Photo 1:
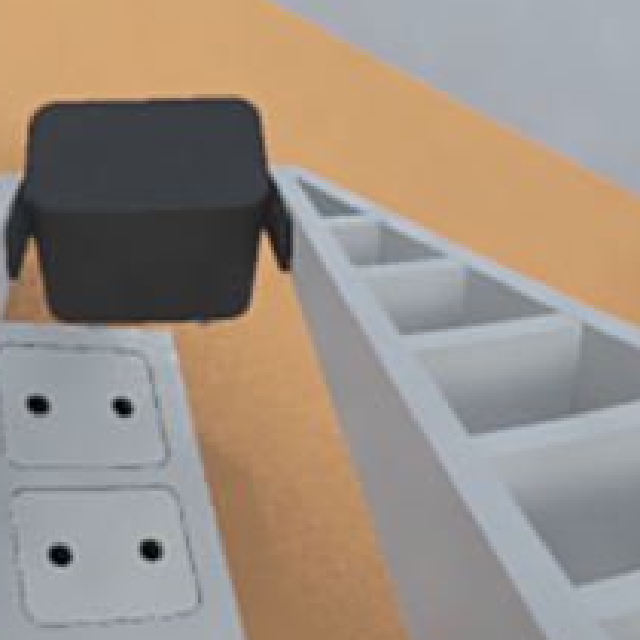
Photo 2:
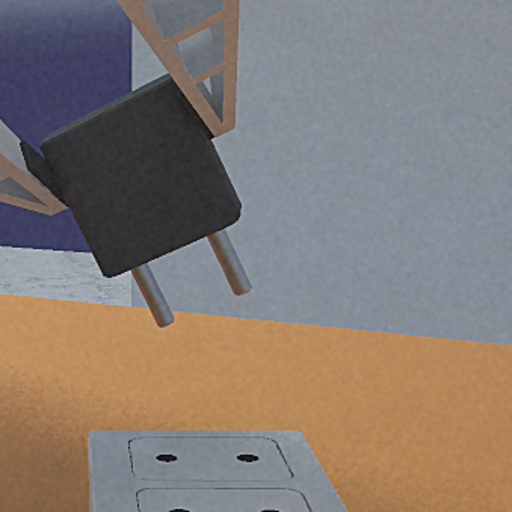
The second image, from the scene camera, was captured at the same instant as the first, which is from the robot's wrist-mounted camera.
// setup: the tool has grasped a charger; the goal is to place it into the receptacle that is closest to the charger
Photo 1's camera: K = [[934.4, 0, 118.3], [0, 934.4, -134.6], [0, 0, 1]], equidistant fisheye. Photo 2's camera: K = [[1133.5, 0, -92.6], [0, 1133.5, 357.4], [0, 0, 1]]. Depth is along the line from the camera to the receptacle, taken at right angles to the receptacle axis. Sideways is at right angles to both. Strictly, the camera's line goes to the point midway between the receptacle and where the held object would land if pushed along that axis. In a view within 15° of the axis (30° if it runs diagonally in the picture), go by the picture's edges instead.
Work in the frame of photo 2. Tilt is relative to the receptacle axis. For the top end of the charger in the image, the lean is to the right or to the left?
left
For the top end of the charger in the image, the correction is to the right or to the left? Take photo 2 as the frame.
right
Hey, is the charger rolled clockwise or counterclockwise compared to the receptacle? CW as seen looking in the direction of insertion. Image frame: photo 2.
clockwise
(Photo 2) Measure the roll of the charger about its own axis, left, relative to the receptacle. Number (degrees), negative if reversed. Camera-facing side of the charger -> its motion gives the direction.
9
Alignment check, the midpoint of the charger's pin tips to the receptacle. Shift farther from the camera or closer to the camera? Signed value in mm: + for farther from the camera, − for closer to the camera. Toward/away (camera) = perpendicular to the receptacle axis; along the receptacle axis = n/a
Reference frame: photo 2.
-1.5
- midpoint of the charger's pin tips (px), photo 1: x=149, y=320
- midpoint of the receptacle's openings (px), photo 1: x=81, y=406
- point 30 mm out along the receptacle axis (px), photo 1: x=140, y=344
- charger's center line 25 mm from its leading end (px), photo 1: x=147, y=250
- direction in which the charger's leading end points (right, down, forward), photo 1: [0.03, 0.82, 0.57]
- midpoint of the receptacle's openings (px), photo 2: x=206, y=458
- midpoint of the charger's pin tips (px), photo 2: x=205, y=308
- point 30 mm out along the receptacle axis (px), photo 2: x=209, y=337
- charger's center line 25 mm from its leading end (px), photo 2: x=159, y=213
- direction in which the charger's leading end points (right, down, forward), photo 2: [0.47, 0.86, 0.18]
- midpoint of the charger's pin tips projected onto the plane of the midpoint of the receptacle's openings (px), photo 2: x=201, y=455
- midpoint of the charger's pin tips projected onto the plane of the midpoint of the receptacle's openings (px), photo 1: x=75, y=400
